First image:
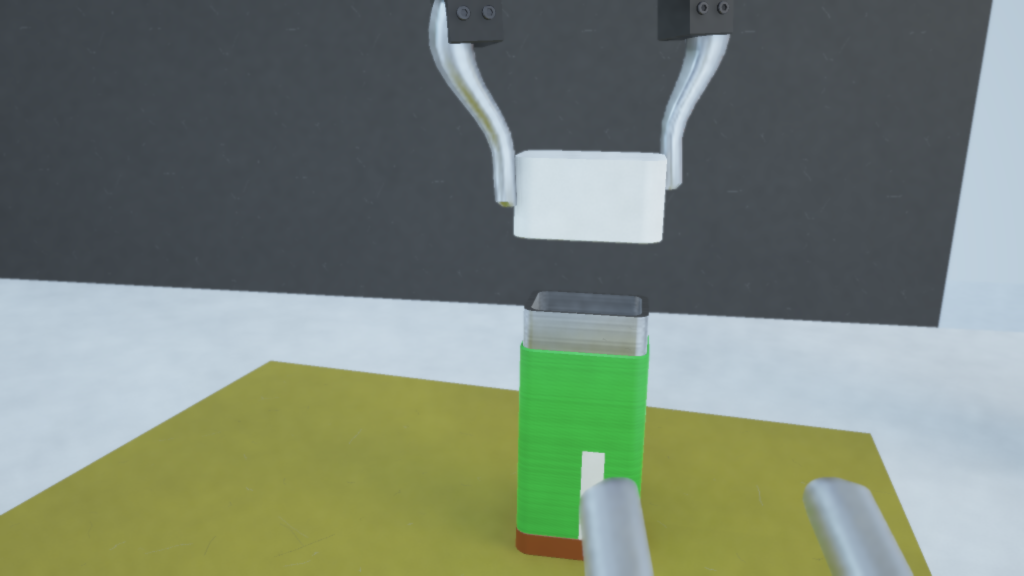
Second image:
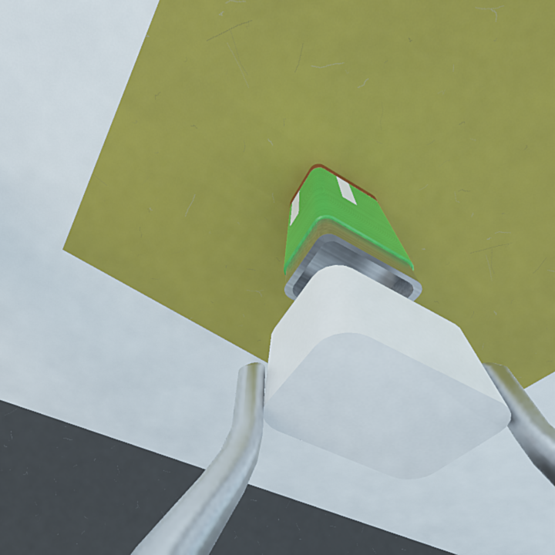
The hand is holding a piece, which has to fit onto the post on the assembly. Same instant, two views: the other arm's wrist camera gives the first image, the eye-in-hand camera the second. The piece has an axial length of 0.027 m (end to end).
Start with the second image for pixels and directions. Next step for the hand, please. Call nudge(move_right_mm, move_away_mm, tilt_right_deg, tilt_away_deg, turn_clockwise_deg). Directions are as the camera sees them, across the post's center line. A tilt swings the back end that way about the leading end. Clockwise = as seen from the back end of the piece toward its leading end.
nudge(-0.5, -0.5, 0, 0, 0)
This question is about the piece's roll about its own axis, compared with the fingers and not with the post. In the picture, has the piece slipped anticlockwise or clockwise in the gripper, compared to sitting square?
clockwise
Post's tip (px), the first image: (587,302)
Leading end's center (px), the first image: (588,231)
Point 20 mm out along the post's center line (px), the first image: (589,249)
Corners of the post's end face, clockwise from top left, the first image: (533,289), (648,295), (649,318), (521,310)
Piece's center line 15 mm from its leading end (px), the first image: (590,189)
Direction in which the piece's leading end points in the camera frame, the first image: [-0.01, 0.97, 0.25]
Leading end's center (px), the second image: (364,339)
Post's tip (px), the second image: (352,290)
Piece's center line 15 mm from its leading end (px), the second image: (373,378)
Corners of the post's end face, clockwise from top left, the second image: (324,229), (427,287), (374,340), (280,293)
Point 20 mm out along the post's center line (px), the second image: (359,324)
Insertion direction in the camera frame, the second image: [0.07, -0.52, 0.85]
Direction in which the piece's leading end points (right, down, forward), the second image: [0.07, -0.52, 0.85]
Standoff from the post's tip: 26 mm
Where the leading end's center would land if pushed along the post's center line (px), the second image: (353,291)
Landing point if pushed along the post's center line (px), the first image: (585,302)
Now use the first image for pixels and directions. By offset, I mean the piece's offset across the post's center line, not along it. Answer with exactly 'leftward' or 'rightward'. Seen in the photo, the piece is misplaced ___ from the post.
leftward
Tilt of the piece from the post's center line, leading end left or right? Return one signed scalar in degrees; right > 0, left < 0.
0
